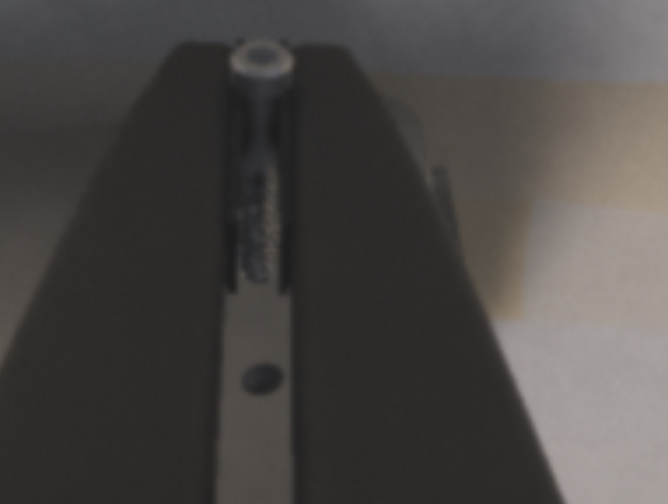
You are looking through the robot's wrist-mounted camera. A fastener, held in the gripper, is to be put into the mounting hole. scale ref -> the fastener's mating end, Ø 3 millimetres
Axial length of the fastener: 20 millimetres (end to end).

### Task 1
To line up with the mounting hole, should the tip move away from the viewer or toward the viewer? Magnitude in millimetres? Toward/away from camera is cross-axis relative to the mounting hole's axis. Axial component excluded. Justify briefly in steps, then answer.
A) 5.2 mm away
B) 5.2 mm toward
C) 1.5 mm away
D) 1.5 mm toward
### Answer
Tip at (258, 271), mounting hole at (262, 379)
Gap along the axis ≈ 11.4 mm
Pushed straight in, it lands at (279, 388)
Its miss has a component of 12.9 px toward the viewer
Scale that way ≈ 8.88 px/mm
Offset = 12.9 / 8.88 = 1.5 mm
Answer: C

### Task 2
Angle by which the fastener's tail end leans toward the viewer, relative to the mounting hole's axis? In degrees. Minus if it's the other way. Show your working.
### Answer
Tip at (258, 271)
10 mm back along its center line: (260, 166)
If it were straight, that would be at (238, 163)
The difference has a component of 5.9 px toward the viewer
At about 7.51 px/mm, that's 5.9 / 7.51 = 0.8 mm
Its tail end leans asin(0.8 / 10) = 5° that way, so its tip points away from the viewer
Answer: 5

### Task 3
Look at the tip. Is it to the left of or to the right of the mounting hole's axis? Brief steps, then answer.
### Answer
Tip at (258, 271), mounting hole at (262, 379)
Gap along the axis ≈ 11.4 mm
Pushed straight in, it lands at (279, 388)
Its miss has a component of 14.7 px to the right
Scale that way ≈ 12.14 px/mm
Offset = 14.7 / 12.14 = 1.2 mm
Answer: right

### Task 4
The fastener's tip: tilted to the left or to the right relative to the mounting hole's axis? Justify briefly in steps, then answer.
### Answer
Tip at (258, 271)
10 mm back along its center line: (260, 166)
If it were straight, that would be at (238, 163)
The difference has a component of 20.4 px to the right
At about 12.81 px/mm, that's 20.4 / 12.81 = 1.6 mm
Its tail end leans asin(1.6 / 10) = 9° that way, so its tip points to the left
Answer: left
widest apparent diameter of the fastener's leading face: 37 px
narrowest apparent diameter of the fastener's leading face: 27 px
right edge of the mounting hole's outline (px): (284, 374)
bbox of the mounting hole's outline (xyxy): [241, 362, 284, 395]
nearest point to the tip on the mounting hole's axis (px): (241, 262)
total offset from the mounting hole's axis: 1.9 mm
